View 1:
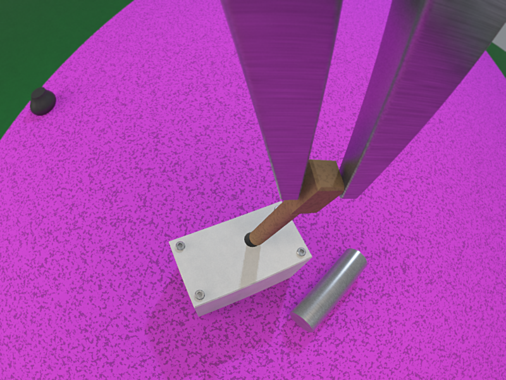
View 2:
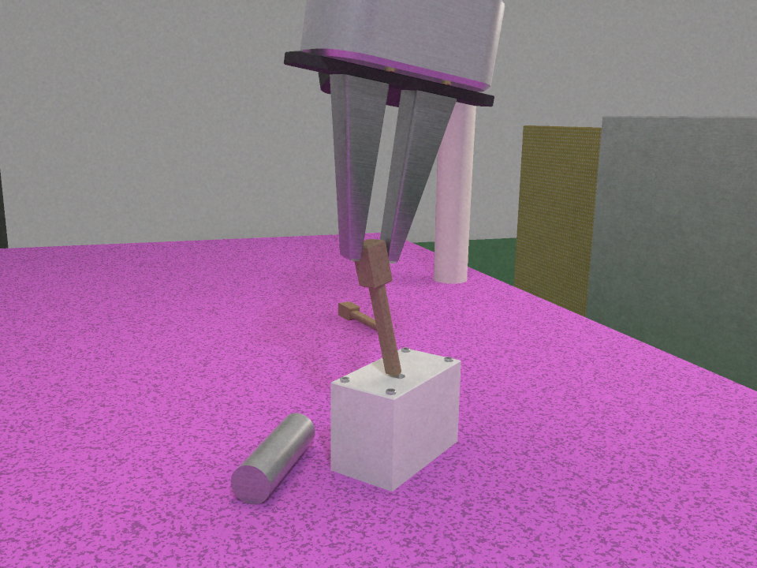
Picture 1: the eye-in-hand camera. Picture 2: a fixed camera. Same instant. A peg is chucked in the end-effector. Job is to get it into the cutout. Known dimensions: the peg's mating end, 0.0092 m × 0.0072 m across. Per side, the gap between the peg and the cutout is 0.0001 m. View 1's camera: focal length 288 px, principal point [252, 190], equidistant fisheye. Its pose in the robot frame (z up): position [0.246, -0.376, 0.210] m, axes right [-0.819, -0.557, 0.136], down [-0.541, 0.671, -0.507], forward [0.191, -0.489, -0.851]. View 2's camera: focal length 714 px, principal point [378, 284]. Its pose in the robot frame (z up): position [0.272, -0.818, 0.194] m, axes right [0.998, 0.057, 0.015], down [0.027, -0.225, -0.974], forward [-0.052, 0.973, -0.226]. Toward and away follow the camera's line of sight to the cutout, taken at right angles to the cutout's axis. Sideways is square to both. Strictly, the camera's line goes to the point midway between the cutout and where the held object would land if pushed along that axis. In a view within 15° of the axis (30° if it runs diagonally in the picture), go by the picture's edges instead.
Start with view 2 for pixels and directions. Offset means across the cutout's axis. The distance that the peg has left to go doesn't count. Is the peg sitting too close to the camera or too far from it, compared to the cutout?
Too close
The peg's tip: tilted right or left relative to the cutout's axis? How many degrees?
right, 11 deg
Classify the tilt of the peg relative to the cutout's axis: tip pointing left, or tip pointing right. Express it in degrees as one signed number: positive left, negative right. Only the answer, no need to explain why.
-11
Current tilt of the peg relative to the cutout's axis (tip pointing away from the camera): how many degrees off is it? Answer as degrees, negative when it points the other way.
4
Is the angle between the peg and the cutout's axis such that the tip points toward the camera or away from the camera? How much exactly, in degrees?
away, 4 deg
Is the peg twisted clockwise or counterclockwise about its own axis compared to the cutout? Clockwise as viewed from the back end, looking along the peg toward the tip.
clockwise
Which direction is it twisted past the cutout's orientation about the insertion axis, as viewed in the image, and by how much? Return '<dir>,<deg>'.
clockwise,14
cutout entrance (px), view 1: [252, 239]
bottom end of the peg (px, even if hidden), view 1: [256, 238]
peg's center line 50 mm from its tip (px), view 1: [296, 203]
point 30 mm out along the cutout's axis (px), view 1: [260, 218]
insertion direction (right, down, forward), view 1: [-0.14, 0.51, 0.85]
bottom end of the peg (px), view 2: [393, 373]
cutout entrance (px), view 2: [396, 376]
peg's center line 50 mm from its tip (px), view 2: [377, 289]
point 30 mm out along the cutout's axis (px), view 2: [397, 324]
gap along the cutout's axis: 2.1 mm
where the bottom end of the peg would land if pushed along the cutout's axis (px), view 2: [393, 376]
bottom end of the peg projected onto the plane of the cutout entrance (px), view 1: [256, 239]
